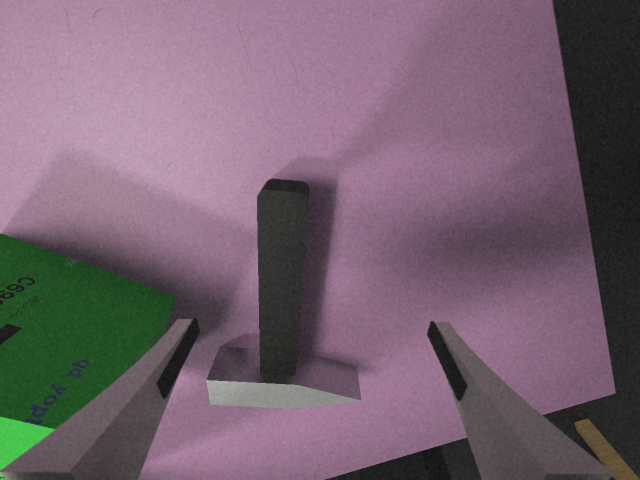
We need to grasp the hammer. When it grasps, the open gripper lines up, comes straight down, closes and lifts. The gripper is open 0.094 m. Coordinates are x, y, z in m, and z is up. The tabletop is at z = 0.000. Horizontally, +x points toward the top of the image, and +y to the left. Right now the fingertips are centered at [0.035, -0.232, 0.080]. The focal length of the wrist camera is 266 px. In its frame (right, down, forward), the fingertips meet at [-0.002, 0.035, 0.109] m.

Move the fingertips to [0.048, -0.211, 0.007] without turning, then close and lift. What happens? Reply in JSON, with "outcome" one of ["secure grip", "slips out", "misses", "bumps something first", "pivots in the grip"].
{"outcome": "pivots in the grip"}
